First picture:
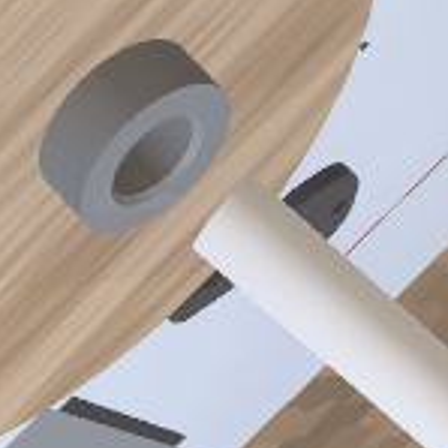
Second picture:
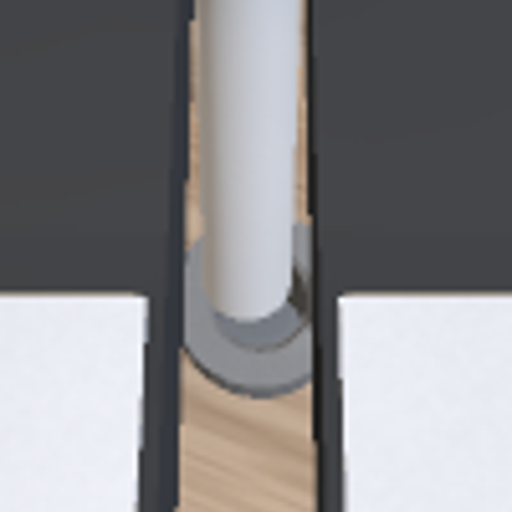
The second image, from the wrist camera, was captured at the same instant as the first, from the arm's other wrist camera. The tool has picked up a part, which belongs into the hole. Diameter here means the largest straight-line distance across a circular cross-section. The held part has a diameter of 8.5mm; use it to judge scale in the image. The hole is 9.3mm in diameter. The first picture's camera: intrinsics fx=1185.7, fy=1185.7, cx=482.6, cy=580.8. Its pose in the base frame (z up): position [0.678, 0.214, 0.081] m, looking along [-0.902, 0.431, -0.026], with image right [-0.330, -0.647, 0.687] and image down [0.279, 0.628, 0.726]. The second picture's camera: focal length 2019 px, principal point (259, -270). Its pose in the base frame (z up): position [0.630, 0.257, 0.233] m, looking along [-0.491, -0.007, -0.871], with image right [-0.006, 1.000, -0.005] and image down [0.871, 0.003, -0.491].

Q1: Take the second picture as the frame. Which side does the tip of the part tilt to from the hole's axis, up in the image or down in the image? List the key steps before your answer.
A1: Tip at (246, 279)
30 mm back along its center line: (247, 96)
If it were straight, that would be at (243, 188)
The difference has a component of 97.0 px up in the image
At about 11.48 px/mm, that's 97.0 / 11.48 = 8.4 mm
Its tail end leans asin(8.4 / 30) = 16° that way, so its tip points down in the image
So: down
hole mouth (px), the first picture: (158, 161)
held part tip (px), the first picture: (223, 212)
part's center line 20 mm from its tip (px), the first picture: (393, 360)
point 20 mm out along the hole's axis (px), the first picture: (309, 320)
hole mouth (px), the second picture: (260, 297)
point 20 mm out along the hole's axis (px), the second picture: (259, 243)
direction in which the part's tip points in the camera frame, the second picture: [-0.01, 0.72, 0.70]
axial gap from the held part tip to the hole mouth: 7.8 mm
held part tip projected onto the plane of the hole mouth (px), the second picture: (247, 299)
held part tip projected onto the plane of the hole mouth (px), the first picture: (164, 150)
